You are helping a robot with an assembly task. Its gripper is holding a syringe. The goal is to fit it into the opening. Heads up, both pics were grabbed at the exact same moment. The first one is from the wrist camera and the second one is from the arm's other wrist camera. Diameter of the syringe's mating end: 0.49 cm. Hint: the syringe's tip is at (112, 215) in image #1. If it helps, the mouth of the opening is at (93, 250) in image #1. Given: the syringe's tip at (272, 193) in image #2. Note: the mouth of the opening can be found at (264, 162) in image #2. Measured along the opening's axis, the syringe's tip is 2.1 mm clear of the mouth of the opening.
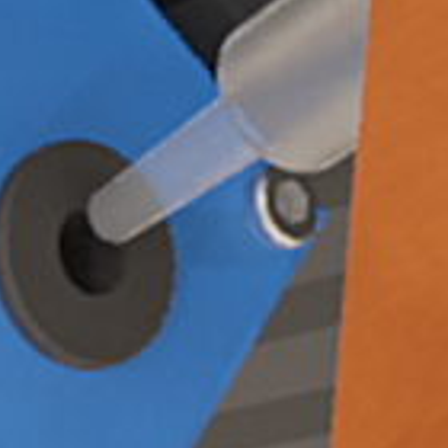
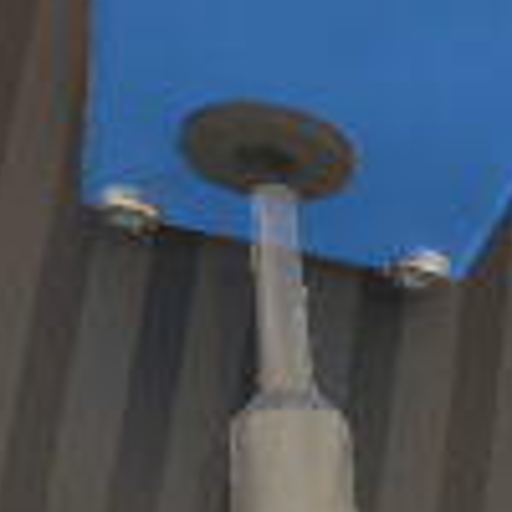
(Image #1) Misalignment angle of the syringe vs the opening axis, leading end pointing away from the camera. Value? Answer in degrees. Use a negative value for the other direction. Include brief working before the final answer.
Leading end at (112, 215)
20 mm back along its center line: (262, 111)
If it were straight, that would be at (306, 158)
The difference has a component of 24.0 px towards the camera
At about 10.6 px/mm, that's 24.0 / 10.6 = 2.3 mm
Its rear end leans asin(2.3 / 20) = 7° that way, so its leading end points away from the camera
Answer: 7

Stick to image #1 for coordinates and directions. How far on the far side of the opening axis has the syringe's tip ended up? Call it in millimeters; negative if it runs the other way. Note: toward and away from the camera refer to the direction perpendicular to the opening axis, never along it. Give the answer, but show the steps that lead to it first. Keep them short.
Image #1: leading end at (112, 215), opening at (93, 250)
Image #2: leading end at (272, 193), opening at (264, 162)
Let g be the gap along the axis, d the offset away from image #1's camera, and s the offset downward in image #1
s ≈ -2.0 mm
In image #1 it looks 1.9 mm out along the axis: 0.66 g + 0.75 d + 0.01 s = 1.9
In image #2 it looks 2.7 mm out along the axis: 0.88 g + 0.39 d - 0.28 s = 2.7
Solving: g = 2.1 mm, d = 0.7 mm
Answer: 0.7

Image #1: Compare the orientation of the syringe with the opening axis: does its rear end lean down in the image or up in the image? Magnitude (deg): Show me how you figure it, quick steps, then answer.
Leading end at (112, 215)
20 mm back along its center line: (262, 111)
If it were straight, that would be at (306, 158)
The difference has a component of 56.8 px up in the image
At about 15.44 px/mm, that's 56.8 / 15.44 = 3.7 mm
Its rear end leans asin(3.7 / 20) = 11° that way, so its leading end points down in the image
Answer: Up, 11 deg
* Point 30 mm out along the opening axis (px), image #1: (393, 165)
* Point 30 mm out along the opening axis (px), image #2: (211, 463)
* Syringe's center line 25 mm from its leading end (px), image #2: (290, 448)
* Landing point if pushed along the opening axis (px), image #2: (275, 173)
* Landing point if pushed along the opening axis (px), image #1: (93, 221)

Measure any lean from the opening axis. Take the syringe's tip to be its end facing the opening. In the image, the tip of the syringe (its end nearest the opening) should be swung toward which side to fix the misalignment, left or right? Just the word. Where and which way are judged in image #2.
right

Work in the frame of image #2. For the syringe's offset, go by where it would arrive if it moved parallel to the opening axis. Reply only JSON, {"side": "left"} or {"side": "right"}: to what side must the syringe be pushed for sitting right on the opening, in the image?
{"side": "left"}
